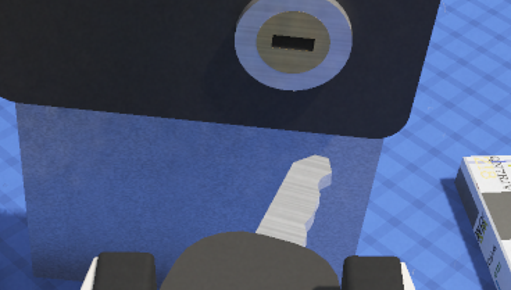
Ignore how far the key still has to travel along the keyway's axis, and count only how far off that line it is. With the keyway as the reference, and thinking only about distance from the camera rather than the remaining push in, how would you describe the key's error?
Closer to the camera than the target

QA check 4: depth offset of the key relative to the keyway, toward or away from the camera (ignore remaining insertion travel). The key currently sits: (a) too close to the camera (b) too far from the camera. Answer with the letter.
a

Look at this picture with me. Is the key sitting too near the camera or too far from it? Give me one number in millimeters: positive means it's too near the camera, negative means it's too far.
+1.4 mm

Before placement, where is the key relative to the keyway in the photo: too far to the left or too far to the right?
It's too far to the right.

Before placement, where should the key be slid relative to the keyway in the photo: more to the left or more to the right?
It should be slid more to the left.

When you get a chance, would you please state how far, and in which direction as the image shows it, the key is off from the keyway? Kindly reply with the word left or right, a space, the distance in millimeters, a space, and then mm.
right 5.1 mm

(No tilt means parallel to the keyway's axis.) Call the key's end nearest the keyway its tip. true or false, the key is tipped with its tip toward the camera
false

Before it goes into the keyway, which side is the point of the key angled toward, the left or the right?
It's angled toward the right.

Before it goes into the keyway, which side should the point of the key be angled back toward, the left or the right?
It should be angled back toward the left.

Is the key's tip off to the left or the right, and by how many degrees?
The right, 17.9°

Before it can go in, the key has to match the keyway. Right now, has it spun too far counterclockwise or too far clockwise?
counterclockwise
